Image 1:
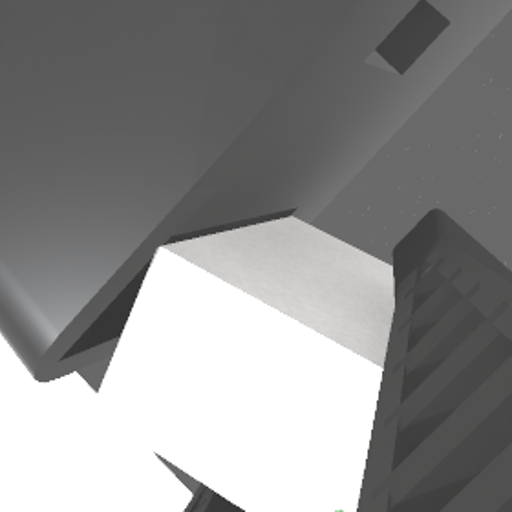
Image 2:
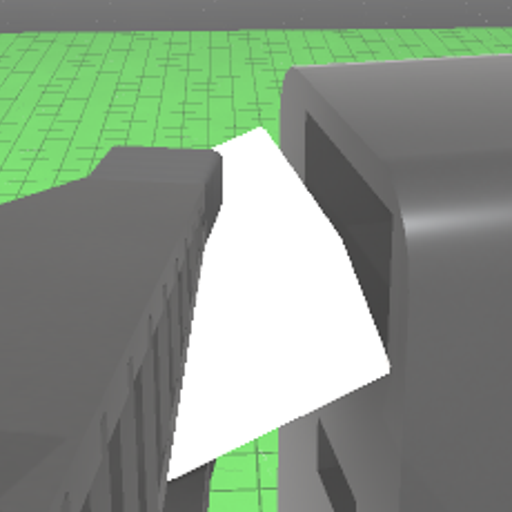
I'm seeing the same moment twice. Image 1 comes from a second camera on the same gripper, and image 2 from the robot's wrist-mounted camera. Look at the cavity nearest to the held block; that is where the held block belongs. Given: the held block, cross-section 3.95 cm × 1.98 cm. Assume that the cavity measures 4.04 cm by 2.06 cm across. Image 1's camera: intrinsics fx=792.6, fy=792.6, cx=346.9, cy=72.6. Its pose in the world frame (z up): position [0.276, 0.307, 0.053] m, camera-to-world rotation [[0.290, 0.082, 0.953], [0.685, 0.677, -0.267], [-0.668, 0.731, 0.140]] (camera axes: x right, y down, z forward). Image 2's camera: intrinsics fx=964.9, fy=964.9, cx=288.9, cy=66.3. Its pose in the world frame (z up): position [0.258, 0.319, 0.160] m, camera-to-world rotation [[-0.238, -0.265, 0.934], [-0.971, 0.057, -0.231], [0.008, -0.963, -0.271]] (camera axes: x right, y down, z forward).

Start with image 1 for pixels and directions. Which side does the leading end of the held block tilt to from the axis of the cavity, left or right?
left

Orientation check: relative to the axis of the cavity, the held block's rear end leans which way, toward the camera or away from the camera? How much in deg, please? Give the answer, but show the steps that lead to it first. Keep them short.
If it were straight, the held block would be seen about 79° from end-on
It's seen about 70° from end-on
Its rear end leans 79 - 70 = 9° toward the camera, so its leading end points away from the camera
So: toward, 9°

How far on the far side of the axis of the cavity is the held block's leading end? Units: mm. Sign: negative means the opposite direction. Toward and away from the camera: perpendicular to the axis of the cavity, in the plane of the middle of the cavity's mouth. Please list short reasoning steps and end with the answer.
Image 1: leading end at (207, 295), cavity at (197, 272)
Image 2: leading end at (320, 234), cavity at (341, 223)
Let g be the gap along the axis, d the offset away from image 1's camera, and s the offset to the right in image 1
s ≈ -1.0 mm
In image 1 it looks 3.1 mm out along the axis: 0.98 g + 0.22 d = 3.1
In image 2 it looks 1.2 mm across the axis (down is positive): -0.79 d + 0.61 s = 1.2
Solving: g = 3.7 mm, d = -2.3 mm
So: -2.3
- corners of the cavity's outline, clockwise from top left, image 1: (171, 236), (298, 207), (215, 296), (57, 362)
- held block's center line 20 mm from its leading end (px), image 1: (338, 368)
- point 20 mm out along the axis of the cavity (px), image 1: (294, 386)
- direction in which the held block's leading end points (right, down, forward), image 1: [-0.87, -0.37, 0.31]
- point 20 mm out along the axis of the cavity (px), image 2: (199, 237)
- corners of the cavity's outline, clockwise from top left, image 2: (305, 109), (393, 214), (386, 368), (304, 230)
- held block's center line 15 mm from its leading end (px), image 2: (219, 281)
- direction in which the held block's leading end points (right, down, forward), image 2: [0.91, -0.40, 0.13]
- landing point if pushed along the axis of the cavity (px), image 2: (346, 231)
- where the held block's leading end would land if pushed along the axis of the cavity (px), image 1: (189, 274)

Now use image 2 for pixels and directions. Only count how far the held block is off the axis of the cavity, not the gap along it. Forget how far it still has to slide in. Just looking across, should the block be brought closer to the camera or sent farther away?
farther away

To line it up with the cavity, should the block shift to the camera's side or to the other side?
the other side
